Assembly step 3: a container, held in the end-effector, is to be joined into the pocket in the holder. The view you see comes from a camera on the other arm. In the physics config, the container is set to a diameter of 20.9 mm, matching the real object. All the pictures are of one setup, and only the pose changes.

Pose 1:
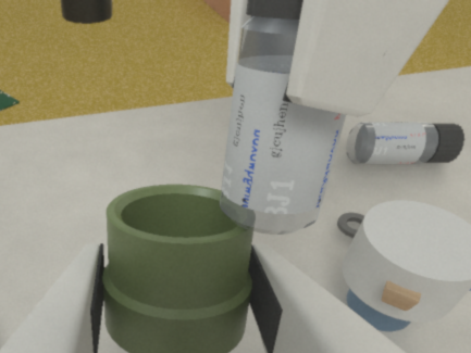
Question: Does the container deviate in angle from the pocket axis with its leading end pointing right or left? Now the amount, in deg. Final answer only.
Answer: Left, 1 deg
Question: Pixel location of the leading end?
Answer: (266,215)
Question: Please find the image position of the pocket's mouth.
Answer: (179,208)

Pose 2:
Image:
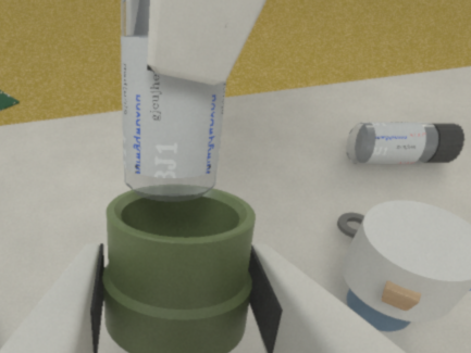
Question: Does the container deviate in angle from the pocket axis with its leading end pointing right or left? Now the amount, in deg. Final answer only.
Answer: 0 deg
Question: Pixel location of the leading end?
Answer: (169,188)
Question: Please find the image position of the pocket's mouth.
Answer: (179,208)

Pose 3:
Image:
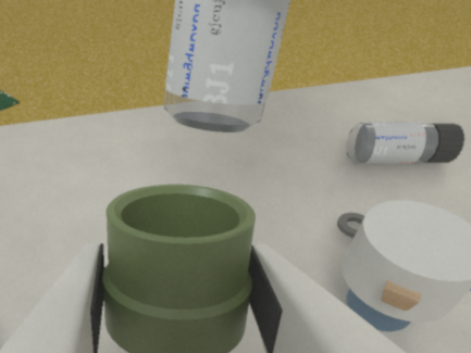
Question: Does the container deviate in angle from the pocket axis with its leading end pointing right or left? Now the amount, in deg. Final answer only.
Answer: Left, 5 deg
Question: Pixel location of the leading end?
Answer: (210,121)
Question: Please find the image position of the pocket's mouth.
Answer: (179,208)

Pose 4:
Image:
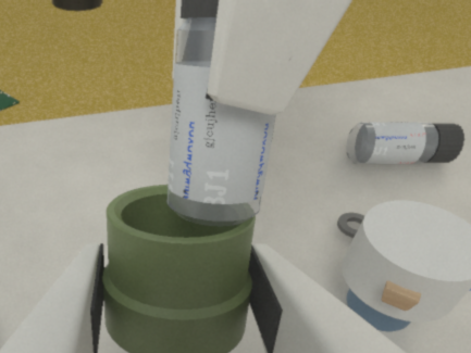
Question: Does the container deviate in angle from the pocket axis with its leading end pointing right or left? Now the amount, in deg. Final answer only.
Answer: Left, 1 deg
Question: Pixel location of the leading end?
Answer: (212,211)
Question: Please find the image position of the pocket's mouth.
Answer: (179,208)

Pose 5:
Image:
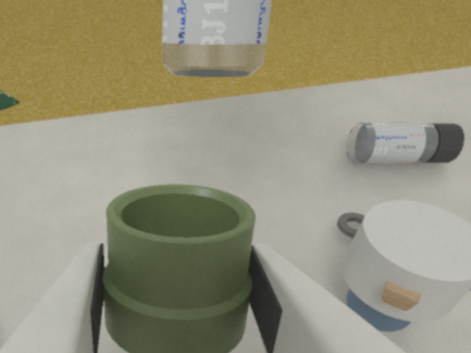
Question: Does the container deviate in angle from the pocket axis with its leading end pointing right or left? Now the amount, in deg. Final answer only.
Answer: 0 deg
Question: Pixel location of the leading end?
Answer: (211,73)
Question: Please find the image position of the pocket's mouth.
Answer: (179,208)
